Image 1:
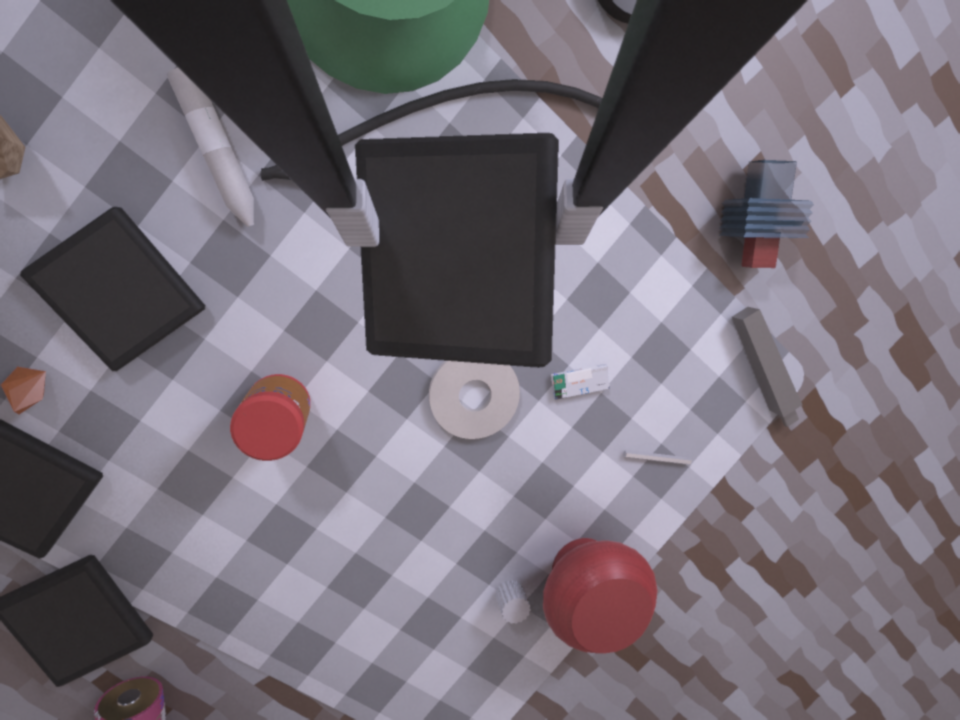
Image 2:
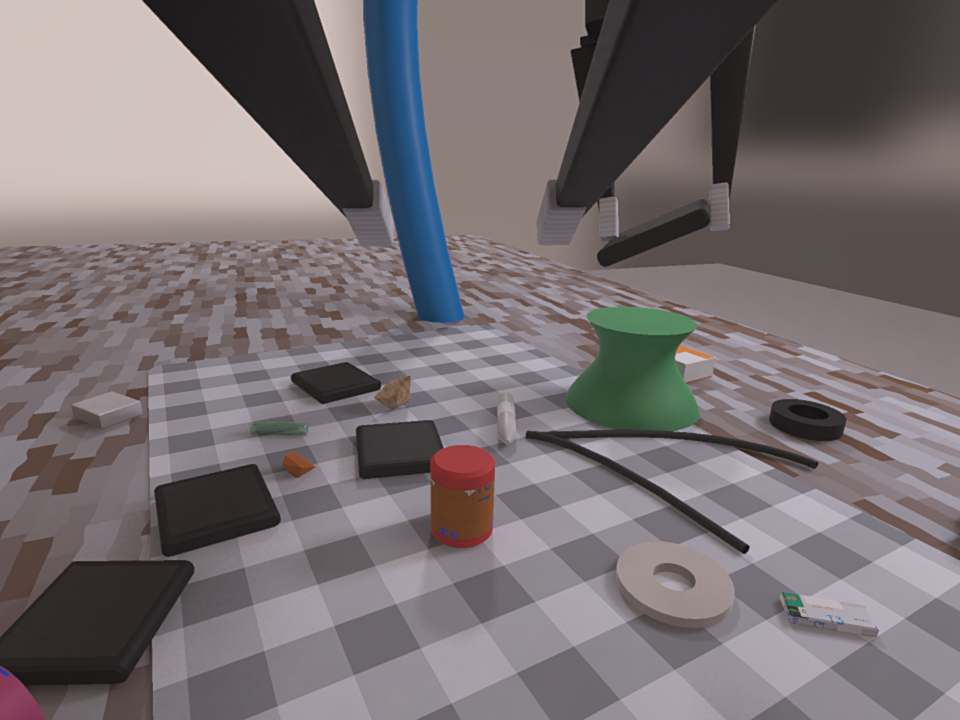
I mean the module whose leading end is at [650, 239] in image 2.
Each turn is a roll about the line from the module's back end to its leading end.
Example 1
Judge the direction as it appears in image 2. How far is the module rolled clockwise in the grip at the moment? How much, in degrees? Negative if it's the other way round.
-17.5

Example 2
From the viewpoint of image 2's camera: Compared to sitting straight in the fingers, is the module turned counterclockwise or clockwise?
Counterclockwise
